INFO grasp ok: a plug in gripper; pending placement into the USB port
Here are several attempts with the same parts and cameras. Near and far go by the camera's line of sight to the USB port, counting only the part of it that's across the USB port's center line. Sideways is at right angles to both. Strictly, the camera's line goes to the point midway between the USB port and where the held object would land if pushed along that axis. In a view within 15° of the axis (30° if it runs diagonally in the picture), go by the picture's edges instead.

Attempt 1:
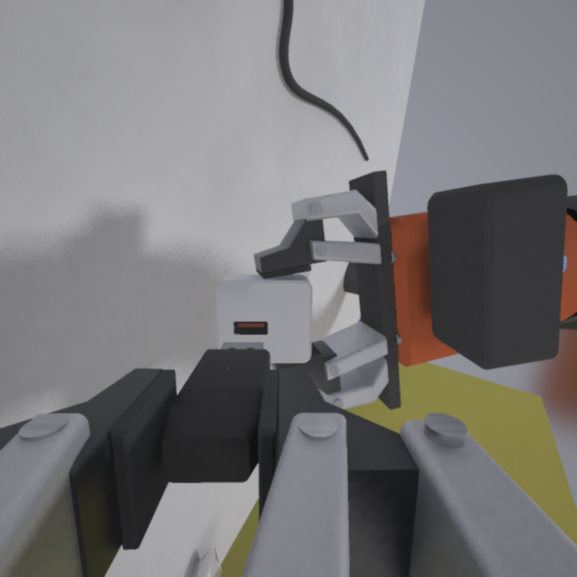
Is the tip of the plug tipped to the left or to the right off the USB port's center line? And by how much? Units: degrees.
0°

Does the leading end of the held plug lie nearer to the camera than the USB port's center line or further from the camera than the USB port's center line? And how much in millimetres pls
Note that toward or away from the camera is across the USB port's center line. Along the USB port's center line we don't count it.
0.0 mm

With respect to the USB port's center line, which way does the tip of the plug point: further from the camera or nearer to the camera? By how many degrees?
0°

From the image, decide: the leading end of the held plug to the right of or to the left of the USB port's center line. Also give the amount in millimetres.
0.0 mm

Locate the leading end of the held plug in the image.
(243, 348)

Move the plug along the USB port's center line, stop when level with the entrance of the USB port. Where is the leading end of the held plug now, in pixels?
(250, 328)

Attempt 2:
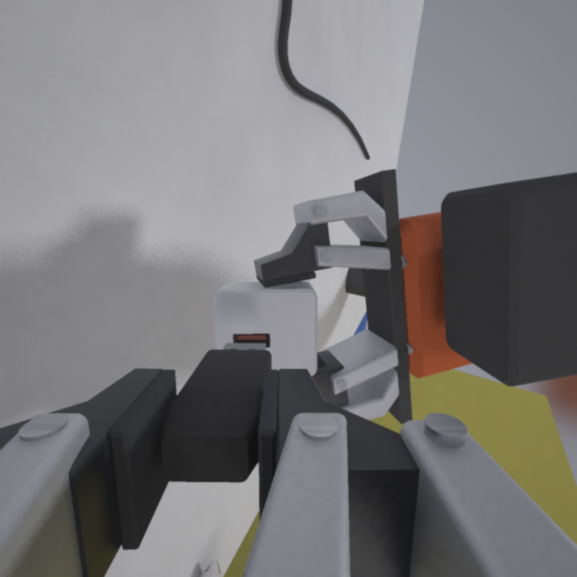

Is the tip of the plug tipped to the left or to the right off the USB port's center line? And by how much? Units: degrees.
Right, 1°

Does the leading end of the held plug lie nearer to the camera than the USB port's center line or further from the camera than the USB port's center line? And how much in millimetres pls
Nearer, 1.2 mm

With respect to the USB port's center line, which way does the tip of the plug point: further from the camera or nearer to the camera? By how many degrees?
0°

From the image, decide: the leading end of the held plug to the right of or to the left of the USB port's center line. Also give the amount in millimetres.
Left, 0.9 mm

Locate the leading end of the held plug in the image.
(245, 350)

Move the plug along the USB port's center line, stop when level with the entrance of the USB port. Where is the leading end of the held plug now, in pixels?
(249, 336)

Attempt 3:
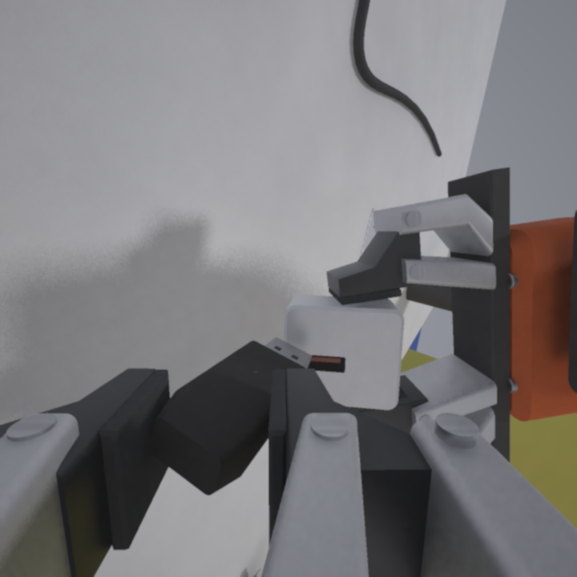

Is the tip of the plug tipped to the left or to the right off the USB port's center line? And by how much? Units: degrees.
Right, 14°

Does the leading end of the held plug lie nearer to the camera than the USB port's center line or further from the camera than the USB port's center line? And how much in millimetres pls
Nearer, 2.8 mm

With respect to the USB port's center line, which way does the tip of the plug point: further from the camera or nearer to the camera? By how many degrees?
Nearer, 3°

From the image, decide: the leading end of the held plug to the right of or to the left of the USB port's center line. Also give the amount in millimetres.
Left, 10.1 mm

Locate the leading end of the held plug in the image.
(291, 352)

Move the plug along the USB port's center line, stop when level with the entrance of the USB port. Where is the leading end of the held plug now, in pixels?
(293, 347)

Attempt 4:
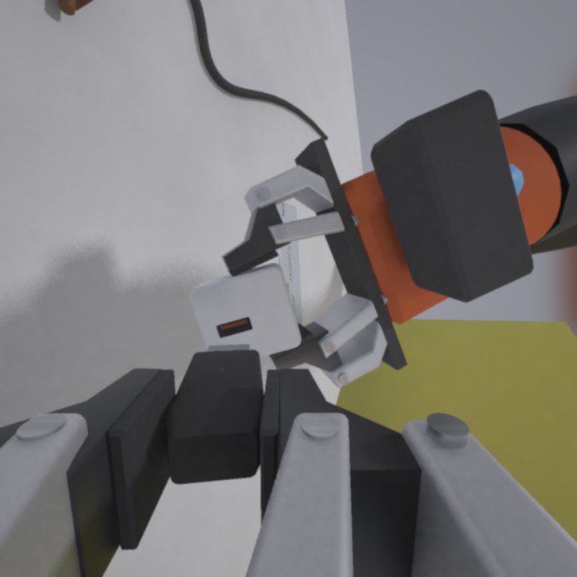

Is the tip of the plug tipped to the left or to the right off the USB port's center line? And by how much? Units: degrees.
Left, 4°

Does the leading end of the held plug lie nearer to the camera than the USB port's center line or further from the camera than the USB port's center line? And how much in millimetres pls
Further, 0.7 mm

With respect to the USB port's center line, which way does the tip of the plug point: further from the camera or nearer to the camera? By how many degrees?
Further, 3°

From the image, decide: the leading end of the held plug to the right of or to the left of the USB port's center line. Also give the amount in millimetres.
Right, 1.3 mm

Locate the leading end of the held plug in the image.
(229, 351)

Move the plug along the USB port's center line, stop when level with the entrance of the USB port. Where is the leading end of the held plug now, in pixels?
(237, 330)

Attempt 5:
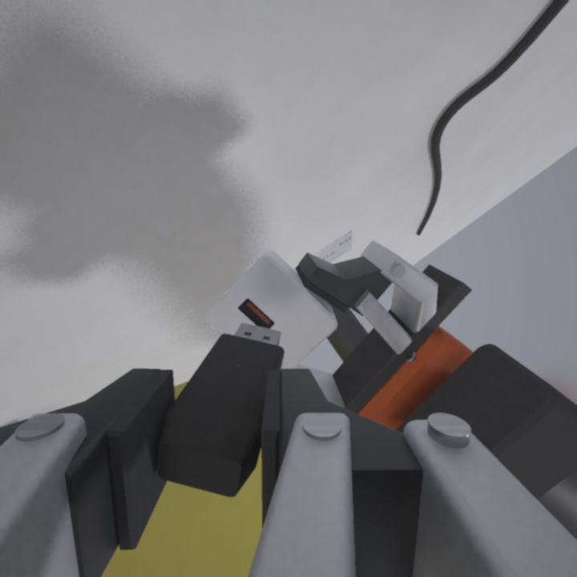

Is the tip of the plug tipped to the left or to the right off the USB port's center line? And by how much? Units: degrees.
Right, 3°

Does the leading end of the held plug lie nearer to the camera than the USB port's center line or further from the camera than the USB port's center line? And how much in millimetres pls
Further, 0.6 mm

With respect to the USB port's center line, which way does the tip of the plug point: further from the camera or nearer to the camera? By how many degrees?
Nearer, 8°

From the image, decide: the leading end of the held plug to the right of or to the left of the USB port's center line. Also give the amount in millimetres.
Right, 3.0 mm

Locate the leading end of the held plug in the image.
(260, 333)

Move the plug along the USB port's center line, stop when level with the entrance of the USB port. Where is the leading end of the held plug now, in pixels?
(264, 320)

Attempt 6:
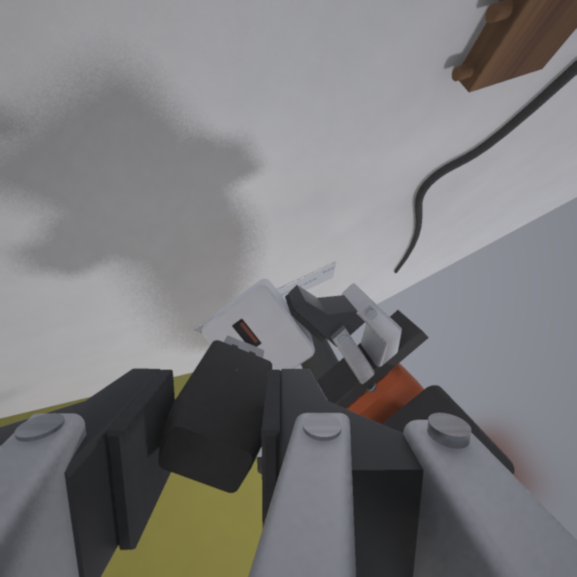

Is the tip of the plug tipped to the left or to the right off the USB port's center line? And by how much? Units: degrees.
0°

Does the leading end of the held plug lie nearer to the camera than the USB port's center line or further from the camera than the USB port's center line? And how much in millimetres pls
Nearer, 4.3 mm

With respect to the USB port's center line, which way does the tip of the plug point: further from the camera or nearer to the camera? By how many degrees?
0°

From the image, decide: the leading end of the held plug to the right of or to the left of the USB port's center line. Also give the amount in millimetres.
Right, 0.5 mm

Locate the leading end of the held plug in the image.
(243, 348)

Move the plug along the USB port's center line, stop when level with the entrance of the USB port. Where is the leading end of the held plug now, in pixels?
(251, 324)

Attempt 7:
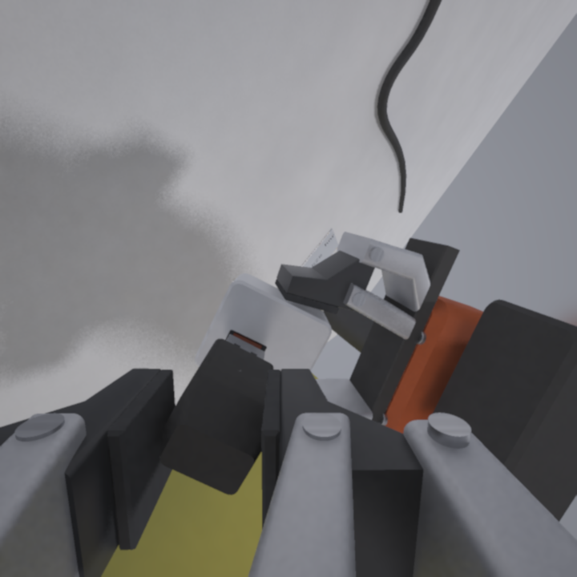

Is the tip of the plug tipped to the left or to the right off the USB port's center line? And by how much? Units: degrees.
0°

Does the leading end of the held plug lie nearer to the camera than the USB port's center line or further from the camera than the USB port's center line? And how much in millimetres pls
Further, 0.2 mm

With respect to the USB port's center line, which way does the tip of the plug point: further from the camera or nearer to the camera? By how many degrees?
0°

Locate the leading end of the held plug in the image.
(244, 348)

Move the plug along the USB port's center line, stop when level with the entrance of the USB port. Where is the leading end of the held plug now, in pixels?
(245, 345)

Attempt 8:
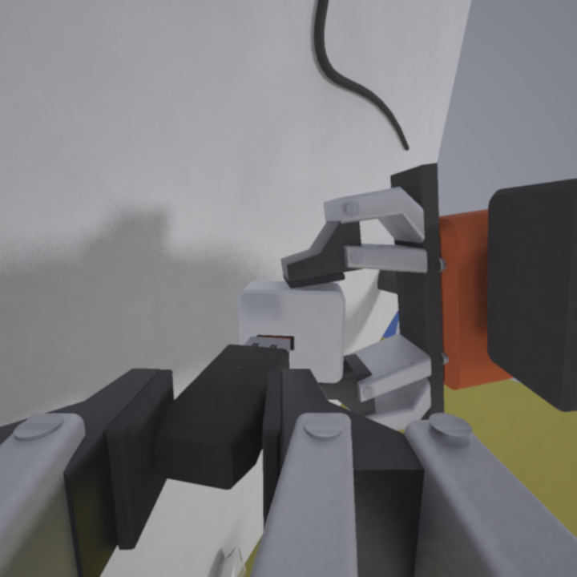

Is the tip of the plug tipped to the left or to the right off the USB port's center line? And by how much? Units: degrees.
Right, 6°

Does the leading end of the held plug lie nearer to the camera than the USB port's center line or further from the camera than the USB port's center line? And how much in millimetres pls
Nearer, 3.0 mm

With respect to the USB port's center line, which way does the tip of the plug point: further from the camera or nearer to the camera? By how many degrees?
Nearer, 4°

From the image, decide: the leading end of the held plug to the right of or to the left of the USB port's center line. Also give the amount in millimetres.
Left, 1.3 mm

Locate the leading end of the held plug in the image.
(270, 344)

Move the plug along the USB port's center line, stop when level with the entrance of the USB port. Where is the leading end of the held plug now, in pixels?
(274, 333)
